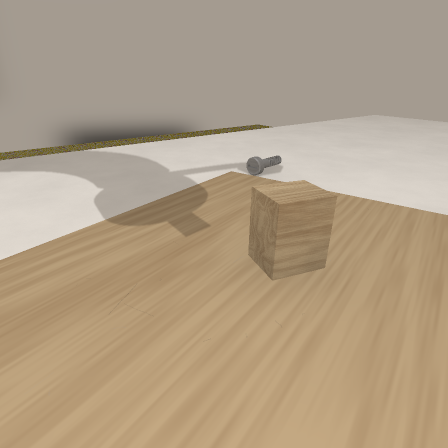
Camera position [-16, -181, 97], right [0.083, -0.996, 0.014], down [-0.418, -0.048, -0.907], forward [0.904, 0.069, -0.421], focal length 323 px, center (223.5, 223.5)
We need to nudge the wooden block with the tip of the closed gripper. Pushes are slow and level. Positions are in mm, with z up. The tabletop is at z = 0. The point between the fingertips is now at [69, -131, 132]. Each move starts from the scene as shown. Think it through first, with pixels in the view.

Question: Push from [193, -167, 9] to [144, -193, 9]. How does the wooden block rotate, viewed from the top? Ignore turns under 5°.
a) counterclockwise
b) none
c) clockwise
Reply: Center of mass: [289, 227]
Path: [226, 210] to [265, 246]
Looking along the push, its line passes 11 mm right of the center of mass.
Pushing on the right turns it counterclockwise.
Answer: a

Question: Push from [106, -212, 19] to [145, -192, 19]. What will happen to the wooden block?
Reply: Center of mass: [289, 227]
Path: [313, 270] to [265, 230]
Looking along the push, its line passes 12 mm left of the center of mass.
Pushing on the left turns it clockwise.
Answer: It slides, and turns clockwise by about 40° (seen from above).

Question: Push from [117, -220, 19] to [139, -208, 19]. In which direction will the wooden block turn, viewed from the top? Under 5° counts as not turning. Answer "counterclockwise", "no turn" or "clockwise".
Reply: Center of mass: [289, 227]
Path: [327, 259] to [296, 236]
The line of the push goes through the center of mass.
That leaves almost no lever to turn it.
Answer: no turn

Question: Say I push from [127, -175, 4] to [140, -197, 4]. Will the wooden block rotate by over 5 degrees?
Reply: Center of mass: [289, 227]
Path: [232, 269] to [272, 258]
The line of the push goes through the center of mass.
That leaves almost no lever to turn it.
Answer: No

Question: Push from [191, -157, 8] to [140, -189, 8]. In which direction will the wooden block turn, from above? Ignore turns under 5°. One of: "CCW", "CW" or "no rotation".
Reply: Center of mass: [289, 227]
Path: [211, 213] to [259, 252]
Looking along the push, its line passes 15 mm right of the center of mass.
Pushing on the right turns it counterclockwise.
Answer: CCW

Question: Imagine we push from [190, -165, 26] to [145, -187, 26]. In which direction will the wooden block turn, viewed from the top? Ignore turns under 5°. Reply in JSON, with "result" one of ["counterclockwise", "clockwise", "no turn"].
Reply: Center of mass: [289, 227]
Path: [223, 190] to [256, 218]
Looking along the push, its line passes 16 mm right of the center of mass.
Pushing on the right turns it counterclockwise.
Answer: {"result": "counterclockwise"}

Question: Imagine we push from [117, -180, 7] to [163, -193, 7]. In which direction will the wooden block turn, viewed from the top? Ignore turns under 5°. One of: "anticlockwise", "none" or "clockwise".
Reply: Center of mass: [289, 227]
Path: [240, 275] to [264, 235]
Looking along the push, its line passes 16 mm left of the center of mass.
Pushing on the left turns it clockwise.
Answer: clockwise
